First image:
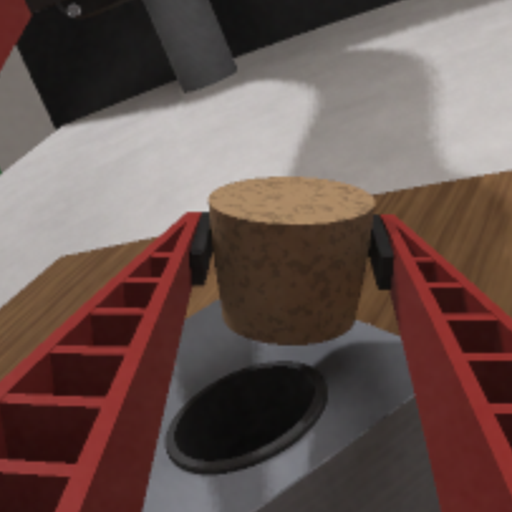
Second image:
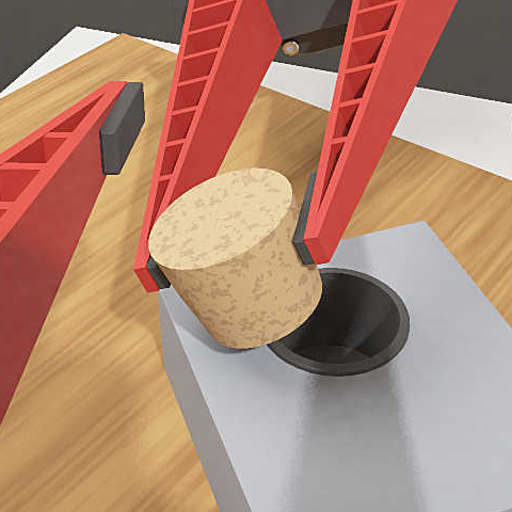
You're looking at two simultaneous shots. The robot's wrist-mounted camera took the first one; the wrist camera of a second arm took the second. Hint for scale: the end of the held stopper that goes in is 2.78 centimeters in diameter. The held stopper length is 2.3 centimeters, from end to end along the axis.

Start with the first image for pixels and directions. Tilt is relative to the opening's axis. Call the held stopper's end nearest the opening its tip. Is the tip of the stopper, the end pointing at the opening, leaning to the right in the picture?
No

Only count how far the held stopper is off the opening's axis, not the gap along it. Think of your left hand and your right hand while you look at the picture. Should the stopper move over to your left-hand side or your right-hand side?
It should move over to the left-hand side.

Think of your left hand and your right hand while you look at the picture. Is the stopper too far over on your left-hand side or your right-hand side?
It's too far over on the right-hand side.

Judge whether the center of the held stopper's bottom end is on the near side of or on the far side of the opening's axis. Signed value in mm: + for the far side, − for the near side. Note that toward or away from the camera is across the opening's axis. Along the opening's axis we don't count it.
7.2

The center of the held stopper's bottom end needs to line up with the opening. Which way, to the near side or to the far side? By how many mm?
7.2 mm to the near side

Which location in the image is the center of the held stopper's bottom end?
(289, 315)

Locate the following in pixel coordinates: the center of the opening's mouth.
(243, 410)

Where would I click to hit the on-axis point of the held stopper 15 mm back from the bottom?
(290, 239)

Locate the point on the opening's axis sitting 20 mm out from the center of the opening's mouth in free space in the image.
(200, 321)

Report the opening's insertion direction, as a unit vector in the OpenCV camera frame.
[0.37, 0.84, 0.38]

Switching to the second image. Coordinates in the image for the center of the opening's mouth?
(334, 315)

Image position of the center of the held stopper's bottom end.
(263, 302)

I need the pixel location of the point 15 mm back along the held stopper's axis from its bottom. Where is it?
(235, 247)

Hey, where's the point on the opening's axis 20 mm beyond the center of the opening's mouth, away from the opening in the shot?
(338, 243)

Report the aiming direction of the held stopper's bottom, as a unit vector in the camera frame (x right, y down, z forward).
[0.37, 0.78, 0.51]

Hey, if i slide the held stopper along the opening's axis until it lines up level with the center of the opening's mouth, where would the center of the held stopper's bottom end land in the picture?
(264, 340)

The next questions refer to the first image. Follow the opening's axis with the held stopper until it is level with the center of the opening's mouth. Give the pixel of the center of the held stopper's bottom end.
(308, 361)

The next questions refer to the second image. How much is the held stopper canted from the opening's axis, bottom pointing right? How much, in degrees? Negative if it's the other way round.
22

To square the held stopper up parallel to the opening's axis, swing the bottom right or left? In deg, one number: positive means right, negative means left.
-22

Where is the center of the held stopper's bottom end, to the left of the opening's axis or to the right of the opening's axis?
left

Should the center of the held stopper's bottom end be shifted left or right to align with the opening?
right
